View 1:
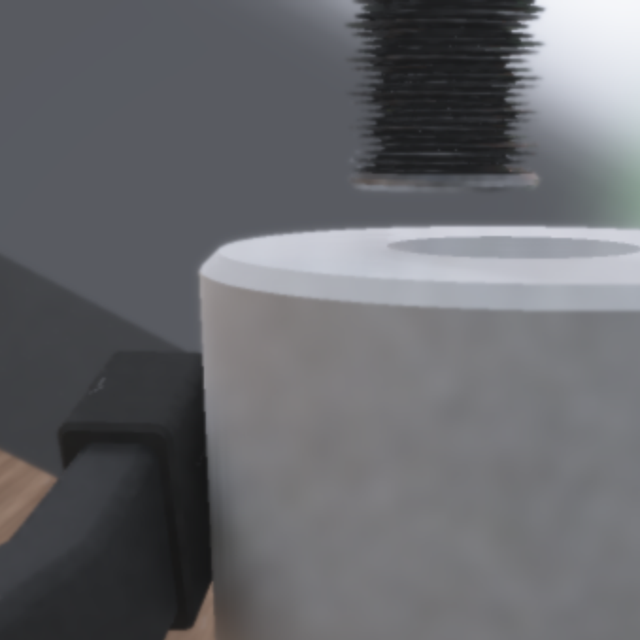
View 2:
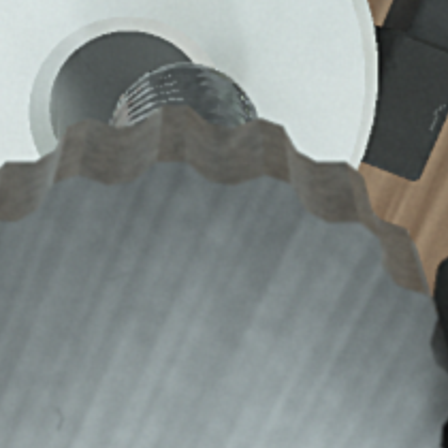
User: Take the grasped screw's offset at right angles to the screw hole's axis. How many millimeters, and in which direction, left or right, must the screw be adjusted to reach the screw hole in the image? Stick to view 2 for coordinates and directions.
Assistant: 6.1 mm, left
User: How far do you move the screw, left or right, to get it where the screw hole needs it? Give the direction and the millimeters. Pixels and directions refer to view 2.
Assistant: 6.1 mm left
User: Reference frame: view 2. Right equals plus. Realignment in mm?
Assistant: -6.1 mm
